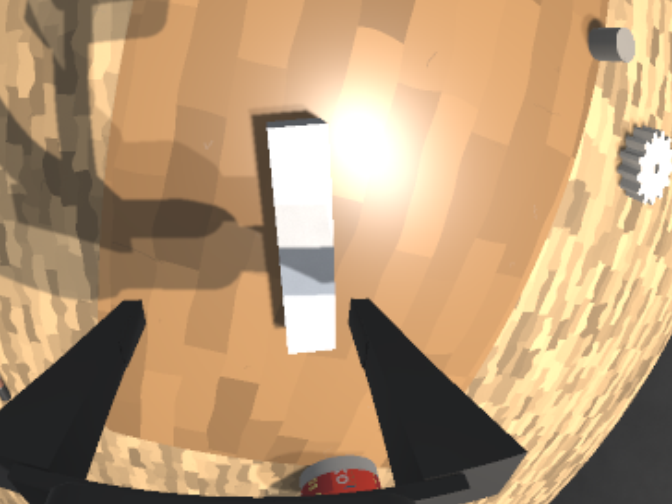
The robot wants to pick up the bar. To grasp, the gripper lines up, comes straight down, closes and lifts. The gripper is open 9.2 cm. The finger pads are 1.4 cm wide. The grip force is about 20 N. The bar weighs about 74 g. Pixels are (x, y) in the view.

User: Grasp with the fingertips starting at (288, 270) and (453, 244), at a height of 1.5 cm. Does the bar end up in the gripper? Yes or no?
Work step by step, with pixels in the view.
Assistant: Way in: a finger hits the bar at (290, 290).
Answer: No
